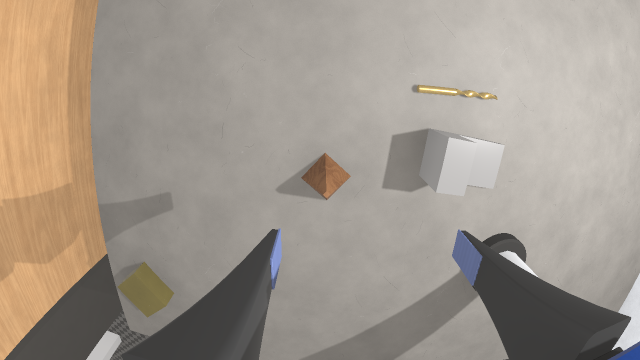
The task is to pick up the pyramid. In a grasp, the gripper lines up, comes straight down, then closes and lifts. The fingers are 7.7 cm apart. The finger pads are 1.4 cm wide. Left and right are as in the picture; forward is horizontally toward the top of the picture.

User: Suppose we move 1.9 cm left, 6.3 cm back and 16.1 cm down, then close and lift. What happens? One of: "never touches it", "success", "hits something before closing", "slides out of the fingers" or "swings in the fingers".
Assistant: never touches it

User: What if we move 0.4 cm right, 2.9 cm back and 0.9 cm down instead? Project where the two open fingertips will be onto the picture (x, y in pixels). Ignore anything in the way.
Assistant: (295, 284) and (443, 282)

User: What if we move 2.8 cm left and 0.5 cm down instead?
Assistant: (222, 234) and (394, 240)
